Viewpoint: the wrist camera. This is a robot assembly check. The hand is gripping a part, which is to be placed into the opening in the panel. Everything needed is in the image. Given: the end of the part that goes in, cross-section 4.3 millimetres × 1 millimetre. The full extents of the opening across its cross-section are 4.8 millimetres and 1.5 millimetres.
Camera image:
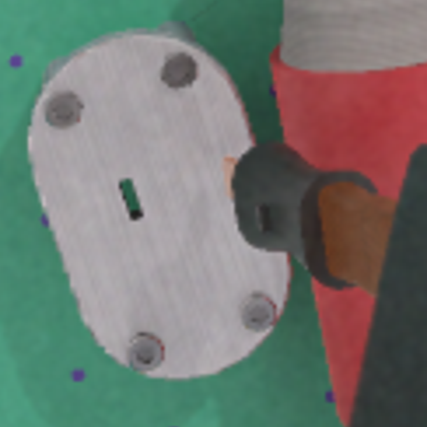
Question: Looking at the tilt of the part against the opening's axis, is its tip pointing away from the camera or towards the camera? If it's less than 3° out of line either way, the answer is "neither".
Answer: away
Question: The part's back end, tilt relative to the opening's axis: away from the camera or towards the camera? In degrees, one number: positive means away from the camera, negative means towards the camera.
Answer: -5
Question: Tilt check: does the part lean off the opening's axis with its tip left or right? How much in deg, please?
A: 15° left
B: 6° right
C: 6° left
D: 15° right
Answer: A
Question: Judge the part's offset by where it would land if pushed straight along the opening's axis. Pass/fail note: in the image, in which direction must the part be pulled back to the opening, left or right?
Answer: Left
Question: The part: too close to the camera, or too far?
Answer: Too close
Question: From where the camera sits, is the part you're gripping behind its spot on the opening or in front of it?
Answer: In front
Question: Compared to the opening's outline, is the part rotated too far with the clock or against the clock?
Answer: with
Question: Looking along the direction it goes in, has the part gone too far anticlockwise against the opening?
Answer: No
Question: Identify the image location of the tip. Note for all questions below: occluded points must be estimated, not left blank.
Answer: (227, 176)
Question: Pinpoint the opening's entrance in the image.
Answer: (131, 199)
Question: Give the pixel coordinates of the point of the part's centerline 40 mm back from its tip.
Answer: (369, 241)
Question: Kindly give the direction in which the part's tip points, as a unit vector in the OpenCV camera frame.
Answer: [-0.39, 0.04, 0.92]
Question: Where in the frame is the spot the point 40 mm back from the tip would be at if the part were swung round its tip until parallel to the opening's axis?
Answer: (260, 308)
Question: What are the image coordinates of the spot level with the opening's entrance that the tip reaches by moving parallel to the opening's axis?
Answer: (224, 163)
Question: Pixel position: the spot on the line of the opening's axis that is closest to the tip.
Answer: (131, 213)
